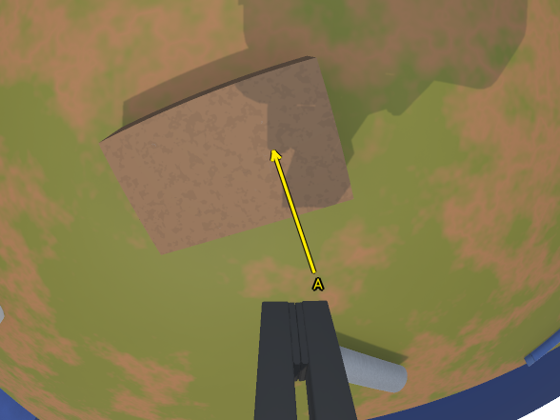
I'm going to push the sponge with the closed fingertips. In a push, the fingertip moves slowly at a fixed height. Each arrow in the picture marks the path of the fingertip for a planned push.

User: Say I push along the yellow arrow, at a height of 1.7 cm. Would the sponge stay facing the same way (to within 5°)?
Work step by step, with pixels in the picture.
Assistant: The push goes from (314, 271) to (273, 151).
In the picture, it goes mostly up.
The center of mass is at (228, 157). Projected to the push's height, it's at (227, 161).
The push's line passes right of the center of mass.
Pushing up, right of the center of mass, turns it counterclockwise.
Answer: No.
